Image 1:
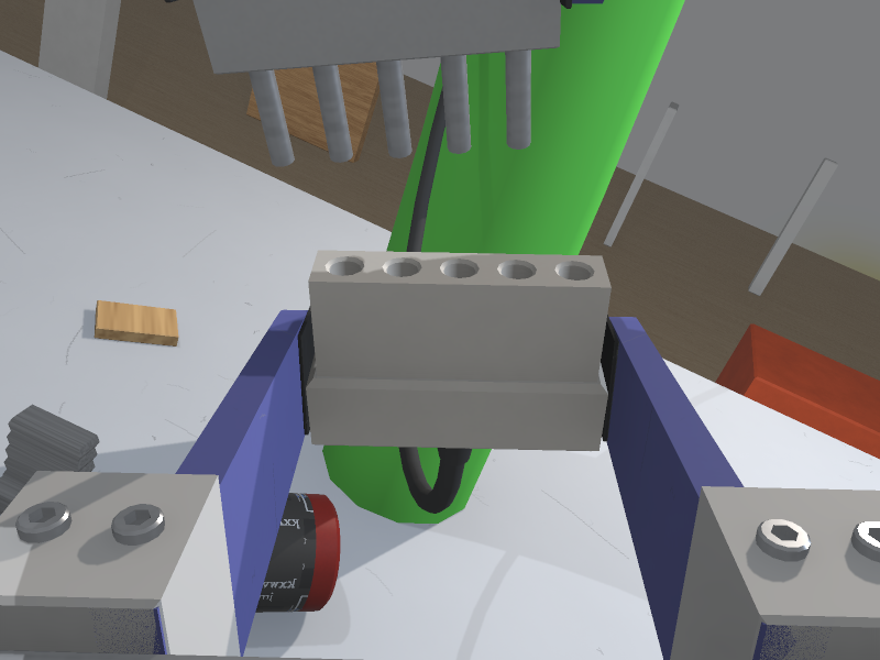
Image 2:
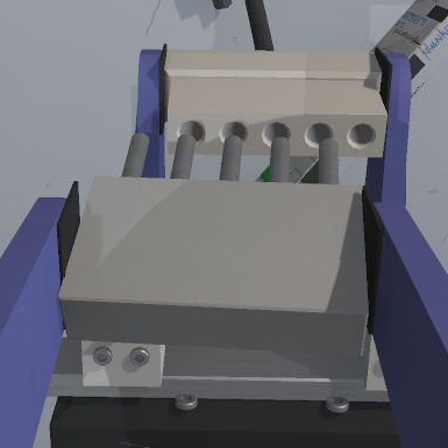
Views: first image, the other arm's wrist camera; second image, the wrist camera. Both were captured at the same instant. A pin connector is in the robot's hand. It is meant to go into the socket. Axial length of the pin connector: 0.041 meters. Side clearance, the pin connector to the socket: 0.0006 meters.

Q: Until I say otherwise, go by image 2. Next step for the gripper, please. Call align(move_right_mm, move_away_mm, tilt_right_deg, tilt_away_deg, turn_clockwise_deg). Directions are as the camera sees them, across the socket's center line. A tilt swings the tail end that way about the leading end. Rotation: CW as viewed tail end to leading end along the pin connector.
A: align(7.7, 6.6, 6, -10, 2)
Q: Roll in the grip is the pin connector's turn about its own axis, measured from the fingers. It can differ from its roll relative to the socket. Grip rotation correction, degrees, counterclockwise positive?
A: -2.3°
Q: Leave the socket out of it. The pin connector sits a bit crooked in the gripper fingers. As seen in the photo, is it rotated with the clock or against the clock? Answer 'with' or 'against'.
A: against
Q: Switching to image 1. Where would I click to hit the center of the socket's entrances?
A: [459, 268]
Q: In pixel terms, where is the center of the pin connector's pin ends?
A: [400, 151]
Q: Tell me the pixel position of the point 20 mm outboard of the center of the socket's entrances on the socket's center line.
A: [463, 129]
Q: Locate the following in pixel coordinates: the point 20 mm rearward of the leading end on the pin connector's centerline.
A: [381, 5]
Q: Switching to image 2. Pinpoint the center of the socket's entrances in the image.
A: [276, 134]
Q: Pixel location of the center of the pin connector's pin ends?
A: [233, 142]
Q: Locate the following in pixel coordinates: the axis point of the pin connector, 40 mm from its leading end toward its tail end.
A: [212, 323]
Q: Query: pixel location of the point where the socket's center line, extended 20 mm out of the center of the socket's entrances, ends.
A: [282, 188]
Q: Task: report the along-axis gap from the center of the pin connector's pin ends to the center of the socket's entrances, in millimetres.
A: 14.6 mm
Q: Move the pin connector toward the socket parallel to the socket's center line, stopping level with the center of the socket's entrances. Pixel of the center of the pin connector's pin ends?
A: [232, 106]
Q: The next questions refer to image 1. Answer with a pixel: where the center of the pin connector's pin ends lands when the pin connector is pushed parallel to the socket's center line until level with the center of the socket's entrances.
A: [401, 247]
